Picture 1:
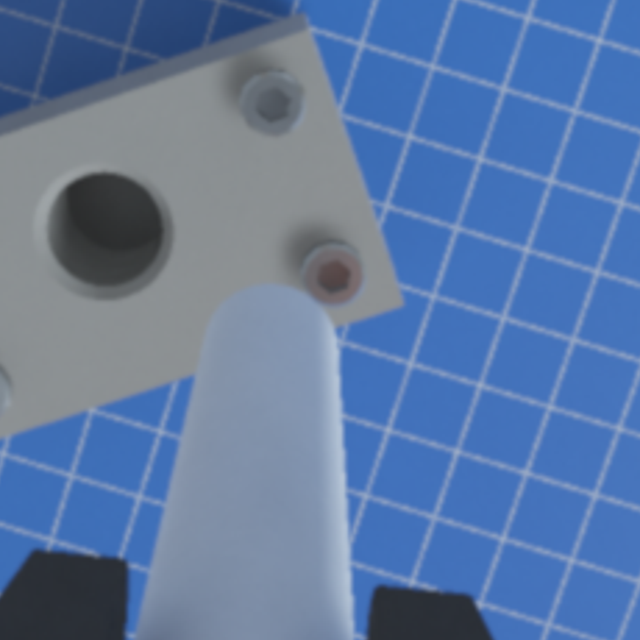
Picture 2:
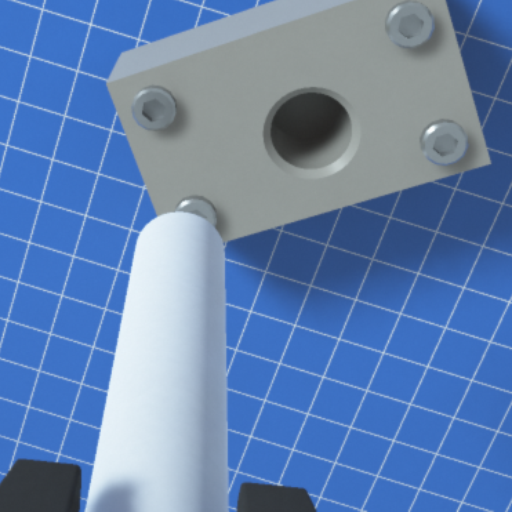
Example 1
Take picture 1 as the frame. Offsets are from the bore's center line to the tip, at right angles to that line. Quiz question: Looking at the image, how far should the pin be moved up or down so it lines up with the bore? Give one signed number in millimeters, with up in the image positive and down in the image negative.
-1.1 mm
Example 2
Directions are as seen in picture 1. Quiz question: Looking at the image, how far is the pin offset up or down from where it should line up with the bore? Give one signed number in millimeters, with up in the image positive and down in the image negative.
+1.1 mm
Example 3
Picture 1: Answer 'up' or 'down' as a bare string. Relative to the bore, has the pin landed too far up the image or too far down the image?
up
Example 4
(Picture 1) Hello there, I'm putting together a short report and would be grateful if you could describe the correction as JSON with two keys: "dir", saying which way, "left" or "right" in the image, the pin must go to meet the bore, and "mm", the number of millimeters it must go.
{"dir": "left", "mm": 16.7}
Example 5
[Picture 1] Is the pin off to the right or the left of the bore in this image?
The right
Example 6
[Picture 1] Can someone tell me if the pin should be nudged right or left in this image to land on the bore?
It should be nudged left.
